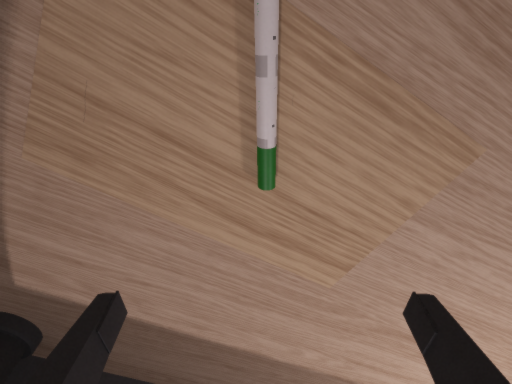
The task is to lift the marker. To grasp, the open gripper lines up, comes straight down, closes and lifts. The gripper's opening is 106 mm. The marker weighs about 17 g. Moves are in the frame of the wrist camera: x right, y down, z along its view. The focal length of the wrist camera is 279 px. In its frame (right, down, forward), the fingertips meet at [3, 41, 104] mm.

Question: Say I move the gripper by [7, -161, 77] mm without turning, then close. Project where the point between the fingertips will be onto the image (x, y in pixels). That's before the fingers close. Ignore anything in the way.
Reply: [271, 7]

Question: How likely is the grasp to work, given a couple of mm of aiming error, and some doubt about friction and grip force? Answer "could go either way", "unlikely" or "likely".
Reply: likely
